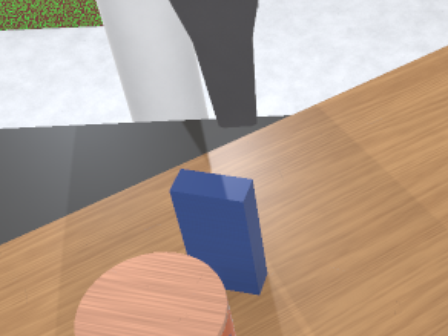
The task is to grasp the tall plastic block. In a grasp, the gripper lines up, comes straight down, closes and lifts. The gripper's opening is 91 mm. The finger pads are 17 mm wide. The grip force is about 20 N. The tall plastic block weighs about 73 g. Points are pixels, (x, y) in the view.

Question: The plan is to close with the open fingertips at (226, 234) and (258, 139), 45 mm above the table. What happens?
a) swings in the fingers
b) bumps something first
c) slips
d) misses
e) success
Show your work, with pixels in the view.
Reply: Way in: a finger hits the tall plastic block at (204, 182).
Answer: b
